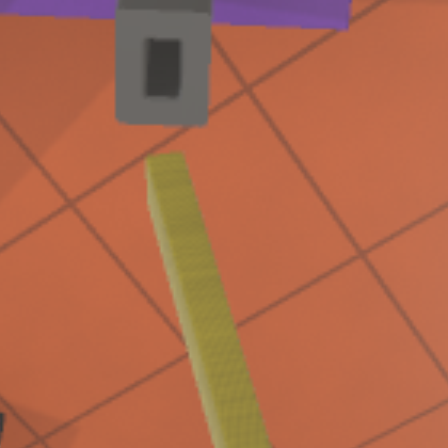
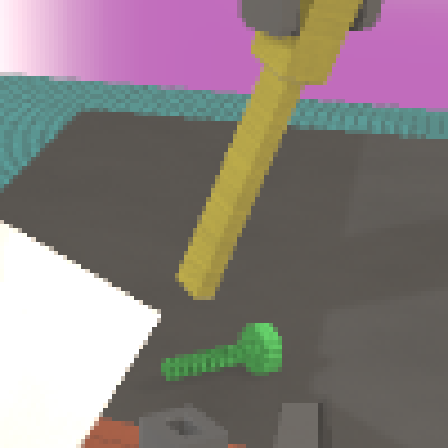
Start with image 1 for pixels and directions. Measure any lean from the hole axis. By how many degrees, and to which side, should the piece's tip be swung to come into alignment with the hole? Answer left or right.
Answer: 14 degrees, right

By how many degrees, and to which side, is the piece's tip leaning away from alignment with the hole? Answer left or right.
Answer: 14 degrees, left

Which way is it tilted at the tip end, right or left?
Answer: left

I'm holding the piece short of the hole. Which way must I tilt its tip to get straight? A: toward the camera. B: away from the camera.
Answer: B

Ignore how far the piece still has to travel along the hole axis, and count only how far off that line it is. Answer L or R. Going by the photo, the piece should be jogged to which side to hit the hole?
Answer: L

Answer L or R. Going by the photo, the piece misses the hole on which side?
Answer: R
